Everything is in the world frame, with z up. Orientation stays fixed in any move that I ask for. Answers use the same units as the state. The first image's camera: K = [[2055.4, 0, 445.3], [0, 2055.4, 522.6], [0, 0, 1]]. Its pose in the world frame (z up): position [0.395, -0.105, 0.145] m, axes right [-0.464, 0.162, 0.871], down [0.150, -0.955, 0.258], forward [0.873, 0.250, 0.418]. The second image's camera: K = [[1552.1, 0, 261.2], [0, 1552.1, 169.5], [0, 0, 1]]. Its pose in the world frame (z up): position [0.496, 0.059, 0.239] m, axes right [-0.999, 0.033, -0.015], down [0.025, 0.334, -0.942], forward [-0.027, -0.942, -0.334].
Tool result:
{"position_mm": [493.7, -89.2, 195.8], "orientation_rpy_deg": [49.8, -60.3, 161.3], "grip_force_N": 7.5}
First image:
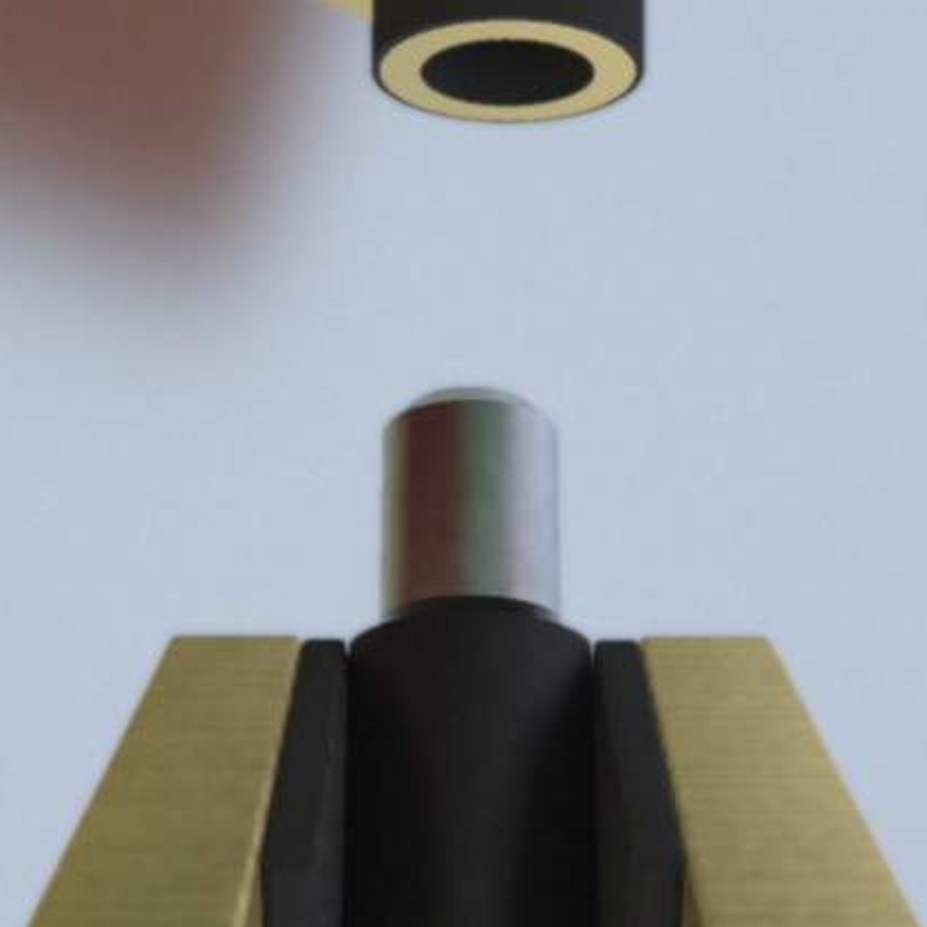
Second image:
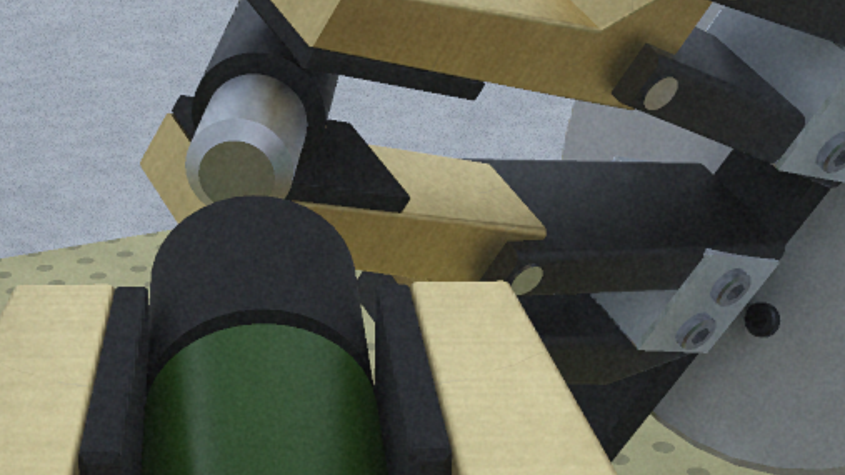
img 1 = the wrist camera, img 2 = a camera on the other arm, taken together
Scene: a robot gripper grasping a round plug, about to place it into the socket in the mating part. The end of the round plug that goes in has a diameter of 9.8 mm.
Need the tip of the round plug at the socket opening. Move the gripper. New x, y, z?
[492.8, -69.1, 194.1]
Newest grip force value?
7.5 N
